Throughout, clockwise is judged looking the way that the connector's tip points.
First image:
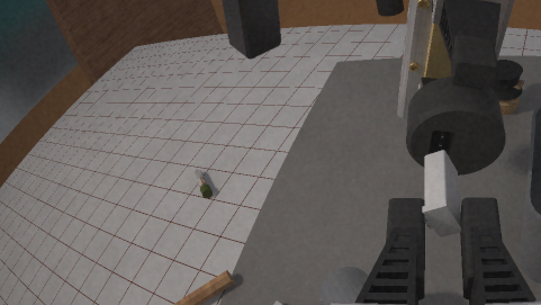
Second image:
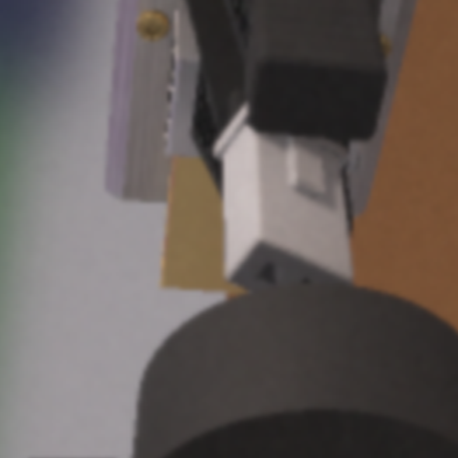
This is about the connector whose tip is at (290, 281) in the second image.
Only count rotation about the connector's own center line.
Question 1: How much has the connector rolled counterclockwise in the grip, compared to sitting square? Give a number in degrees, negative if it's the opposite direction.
24.0
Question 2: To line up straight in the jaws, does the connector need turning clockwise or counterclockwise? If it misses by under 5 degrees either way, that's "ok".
clockwise
